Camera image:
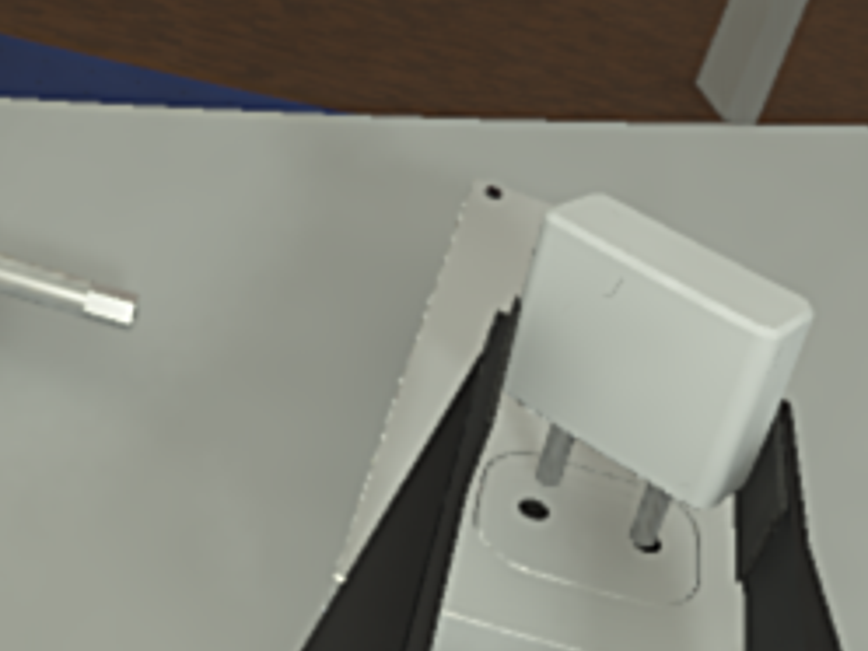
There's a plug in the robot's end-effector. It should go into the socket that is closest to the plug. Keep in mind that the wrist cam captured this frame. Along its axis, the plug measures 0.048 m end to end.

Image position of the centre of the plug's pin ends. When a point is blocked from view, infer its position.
(593, 510)
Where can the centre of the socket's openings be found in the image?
(590, 526)
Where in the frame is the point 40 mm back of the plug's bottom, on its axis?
(663, 305)
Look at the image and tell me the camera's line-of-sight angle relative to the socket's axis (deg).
51°
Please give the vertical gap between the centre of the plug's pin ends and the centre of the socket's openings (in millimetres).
1.0 mm
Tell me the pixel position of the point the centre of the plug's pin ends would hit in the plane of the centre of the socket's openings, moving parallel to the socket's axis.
(591, 514)
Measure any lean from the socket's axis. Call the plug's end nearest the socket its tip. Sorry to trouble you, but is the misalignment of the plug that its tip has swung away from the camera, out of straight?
No
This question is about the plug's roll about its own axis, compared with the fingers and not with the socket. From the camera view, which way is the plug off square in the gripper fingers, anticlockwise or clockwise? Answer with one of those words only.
clockwise
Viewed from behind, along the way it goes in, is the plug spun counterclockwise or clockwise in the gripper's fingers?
clockwise
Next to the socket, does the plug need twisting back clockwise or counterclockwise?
counterclockwise
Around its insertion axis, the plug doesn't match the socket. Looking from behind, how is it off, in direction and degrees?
Clockwise by 32°
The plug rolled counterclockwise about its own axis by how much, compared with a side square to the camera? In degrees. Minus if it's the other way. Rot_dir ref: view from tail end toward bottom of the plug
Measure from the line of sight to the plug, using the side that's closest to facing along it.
-23
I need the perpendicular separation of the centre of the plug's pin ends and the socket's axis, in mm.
2.9 mm
